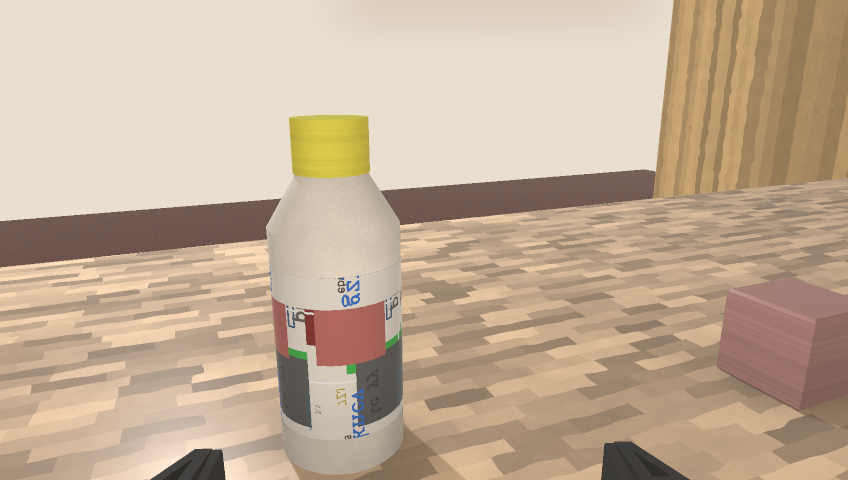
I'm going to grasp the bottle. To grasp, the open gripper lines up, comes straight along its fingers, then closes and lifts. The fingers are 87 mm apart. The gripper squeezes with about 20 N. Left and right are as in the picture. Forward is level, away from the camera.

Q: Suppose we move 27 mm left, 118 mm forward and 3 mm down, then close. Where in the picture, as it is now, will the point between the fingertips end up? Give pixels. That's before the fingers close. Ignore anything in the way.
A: [355, 297]

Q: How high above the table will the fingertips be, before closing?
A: 53 mm

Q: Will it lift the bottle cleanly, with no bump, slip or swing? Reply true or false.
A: true

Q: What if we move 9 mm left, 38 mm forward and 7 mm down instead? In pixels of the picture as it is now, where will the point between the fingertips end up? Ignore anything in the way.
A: [388, 407]
